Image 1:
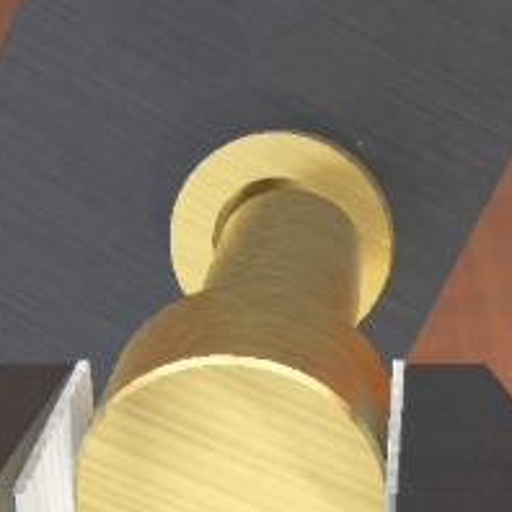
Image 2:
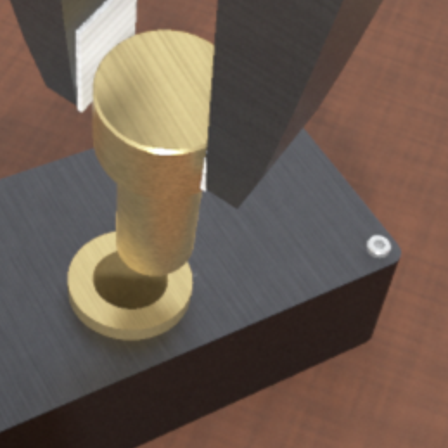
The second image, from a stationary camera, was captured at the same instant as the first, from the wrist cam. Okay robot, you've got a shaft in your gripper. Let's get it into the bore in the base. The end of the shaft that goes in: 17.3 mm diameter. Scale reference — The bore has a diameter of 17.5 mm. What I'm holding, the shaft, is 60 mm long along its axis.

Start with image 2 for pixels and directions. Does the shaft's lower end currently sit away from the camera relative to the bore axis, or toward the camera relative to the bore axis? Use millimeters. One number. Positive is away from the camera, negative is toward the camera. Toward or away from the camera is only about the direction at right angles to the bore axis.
-0.8
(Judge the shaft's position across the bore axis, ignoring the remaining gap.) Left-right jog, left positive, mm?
4.8 mm
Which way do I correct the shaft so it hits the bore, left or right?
left
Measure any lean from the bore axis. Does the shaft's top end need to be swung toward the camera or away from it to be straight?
The top end needs to be swung away from the camera.
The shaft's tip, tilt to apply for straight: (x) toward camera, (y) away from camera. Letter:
x
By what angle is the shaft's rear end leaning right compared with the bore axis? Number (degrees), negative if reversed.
0
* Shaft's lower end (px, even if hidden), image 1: (292, 252)
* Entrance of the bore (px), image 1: (279, 244)
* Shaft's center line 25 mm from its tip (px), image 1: (272, 336)
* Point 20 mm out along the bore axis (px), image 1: (245, 276)
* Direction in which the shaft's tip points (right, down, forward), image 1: [0.00, -0.38, 0.92]
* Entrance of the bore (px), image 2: (130, 278)
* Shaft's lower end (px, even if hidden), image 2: (154, 245)
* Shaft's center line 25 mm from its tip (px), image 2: (159, 188)
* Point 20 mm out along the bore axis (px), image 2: (134, 223)
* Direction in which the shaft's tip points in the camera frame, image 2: [-0.12, 0.46, 0.88]
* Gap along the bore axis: 14.1 mm
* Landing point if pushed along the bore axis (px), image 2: (151, 283)
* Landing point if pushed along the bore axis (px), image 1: (313, 231)
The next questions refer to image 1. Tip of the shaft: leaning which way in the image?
Left
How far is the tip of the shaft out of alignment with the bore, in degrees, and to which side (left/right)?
6 degrees, left
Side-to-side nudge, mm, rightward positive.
-4.5 mm
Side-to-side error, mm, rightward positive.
4.5 mm
